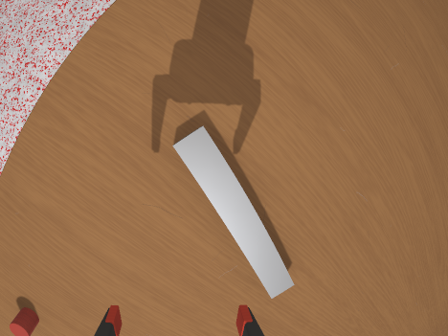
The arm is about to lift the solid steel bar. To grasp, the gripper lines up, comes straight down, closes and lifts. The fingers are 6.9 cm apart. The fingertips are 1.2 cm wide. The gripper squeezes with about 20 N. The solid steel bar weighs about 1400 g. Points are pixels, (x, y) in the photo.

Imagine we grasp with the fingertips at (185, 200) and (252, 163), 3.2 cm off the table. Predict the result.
The fingers miss it, and close on air.
